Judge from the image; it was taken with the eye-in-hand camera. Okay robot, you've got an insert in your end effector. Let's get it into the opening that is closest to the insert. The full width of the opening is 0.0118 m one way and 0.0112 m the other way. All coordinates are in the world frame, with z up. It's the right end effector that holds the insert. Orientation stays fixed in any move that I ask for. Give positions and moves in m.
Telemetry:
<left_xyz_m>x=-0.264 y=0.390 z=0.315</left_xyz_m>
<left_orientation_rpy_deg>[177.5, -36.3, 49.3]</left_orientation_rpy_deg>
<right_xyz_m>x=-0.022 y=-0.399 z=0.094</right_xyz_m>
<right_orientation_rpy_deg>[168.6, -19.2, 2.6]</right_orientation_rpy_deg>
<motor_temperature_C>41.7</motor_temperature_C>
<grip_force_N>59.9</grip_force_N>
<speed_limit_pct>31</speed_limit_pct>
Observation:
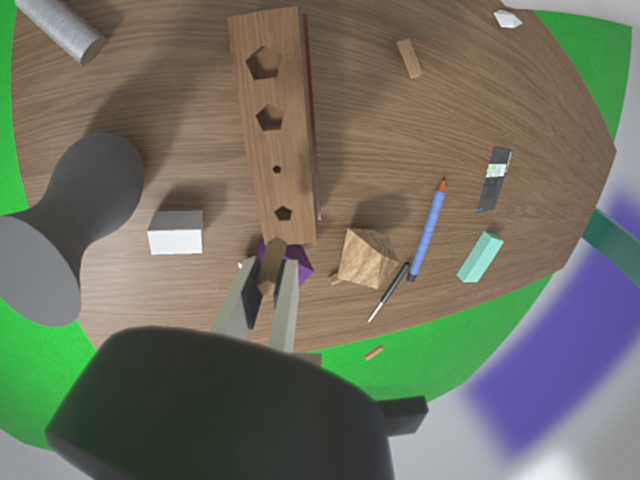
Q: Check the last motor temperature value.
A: 41.7 C
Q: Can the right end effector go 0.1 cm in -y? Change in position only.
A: x=0.000 y=-0.001 z=0.000
